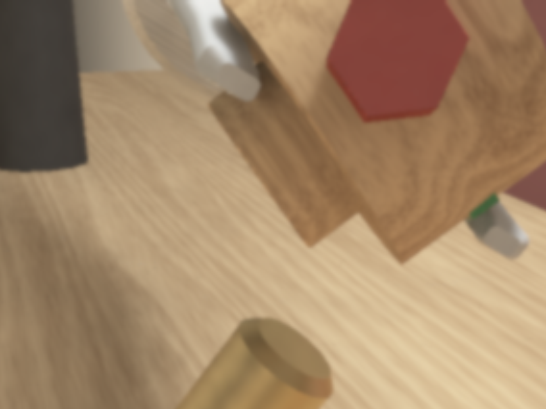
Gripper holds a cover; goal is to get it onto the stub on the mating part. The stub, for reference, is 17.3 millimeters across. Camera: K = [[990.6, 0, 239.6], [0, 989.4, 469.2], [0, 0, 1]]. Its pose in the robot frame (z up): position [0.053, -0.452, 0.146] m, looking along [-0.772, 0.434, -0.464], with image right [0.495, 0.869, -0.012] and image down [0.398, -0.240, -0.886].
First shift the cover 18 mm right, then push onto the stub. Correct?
Not yet. Tilt the cover's back end 16° left and 14° towards the camera, pivoting on its leading end. Then make that move, and slide it straight on.
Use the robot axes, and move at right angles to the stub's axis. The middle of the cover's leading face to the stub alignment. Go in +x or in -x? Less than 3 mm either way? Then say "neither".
+x
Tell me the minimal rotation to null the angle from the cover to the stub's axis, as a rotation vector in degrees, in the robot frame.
[20, -3, -7]
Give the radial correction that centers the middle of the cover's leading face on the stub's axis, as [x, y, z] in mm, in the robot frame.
[10.1, 11.1, -10.8]
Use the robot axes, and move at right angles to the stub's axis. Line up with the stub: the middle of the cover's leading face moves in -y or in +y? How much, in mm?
+y, 11 mm
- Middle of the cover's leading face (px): [258, 178]
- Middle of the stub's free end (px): [295, 347]
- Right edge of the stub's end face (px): [330, 374]
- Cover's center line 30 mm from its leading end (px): [442, 36]
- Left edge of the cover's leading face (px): [207, 105]
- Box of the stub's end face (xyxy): [258, 317, 330, 378]
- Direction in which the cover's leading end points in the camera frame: [-0.80, 0.56, 0.19]
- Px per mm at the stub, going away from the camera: 2.4
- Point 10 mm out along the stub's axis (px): [336, 295]
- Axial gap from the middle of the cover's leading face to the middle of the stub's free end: 16 mm
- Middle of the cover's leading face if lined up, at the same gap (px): [364, 260]
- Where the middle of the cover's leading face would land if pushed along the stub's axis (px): [193, 270]
